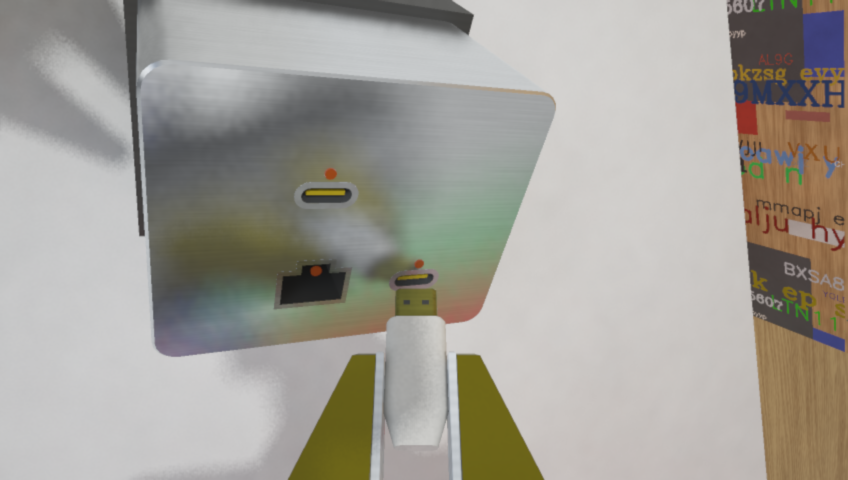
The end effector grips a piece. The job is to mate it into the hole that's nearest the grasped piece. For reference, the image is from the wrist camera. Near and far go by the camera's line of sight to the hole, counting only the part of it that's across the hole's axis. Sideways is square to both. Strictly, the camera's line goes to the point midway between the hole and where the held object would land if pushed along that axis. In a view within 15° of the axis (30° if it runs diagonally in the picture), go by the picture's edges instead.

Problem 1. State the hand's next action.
Tilt the piece's rear end 25 deg right and 6 deg toward the camera, pivoting on its tip. Turn it 16 deg clockwise, as seen from its rear end. Shift the piece 1 mm right. Then push it straight in.
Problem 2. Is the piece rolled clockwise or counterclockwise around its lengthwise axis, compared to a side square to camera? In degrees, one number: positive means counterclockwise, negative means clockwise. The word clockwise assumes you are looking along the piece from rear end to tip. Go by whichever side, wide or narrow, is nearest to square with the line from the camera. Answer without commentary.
0
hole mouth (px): (414, 279)
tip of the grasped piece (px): (416, 290)
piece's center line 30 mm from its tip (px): (416, 444)
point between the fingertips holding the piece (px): (416, 363)
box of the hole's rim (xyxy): [394, 273, 433, 286]
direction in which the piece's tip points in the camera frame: [0.00, -0.79, 0.61]
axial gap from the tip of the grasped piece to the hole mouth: 3 mm
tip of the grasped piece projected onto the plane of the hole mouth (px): (411, 282)
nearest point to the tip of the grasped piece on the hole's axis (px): (419, 288)
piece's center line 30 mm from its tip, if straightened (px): (484, 412)
